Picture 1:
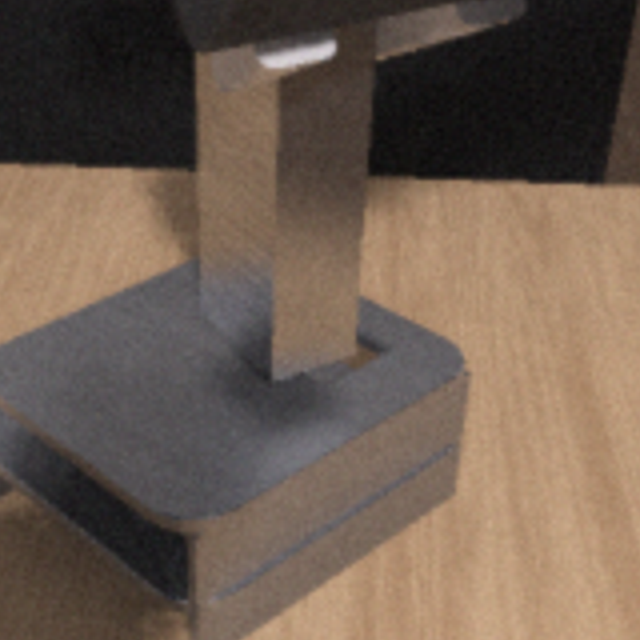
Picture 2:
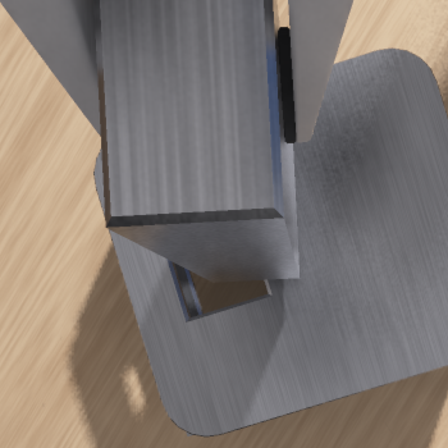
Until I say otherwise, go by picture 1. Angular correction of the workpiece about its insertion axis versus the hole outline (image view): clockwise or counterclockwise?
counterclockwise
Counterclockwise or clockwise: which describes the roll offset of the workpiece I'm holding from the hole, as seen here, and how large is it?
Clockwise, 14°.
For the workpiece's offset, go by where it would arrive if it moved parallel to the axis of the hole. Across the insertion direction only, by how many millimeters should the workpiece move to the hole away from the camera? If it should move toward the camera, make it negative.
+13.0 mm
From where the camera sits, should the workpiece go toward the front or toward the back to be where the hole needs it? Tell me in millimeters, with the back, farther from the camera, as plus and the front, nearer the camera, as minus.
+13.0 mm
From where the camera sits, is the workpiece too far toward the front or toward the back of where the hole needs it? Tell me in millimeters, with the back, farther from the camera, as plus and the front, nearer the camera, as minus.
-13.0 mm
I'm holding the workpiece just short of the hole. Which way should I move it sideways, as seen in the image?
Right.
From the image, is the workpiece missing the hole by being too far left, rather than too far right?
Yes
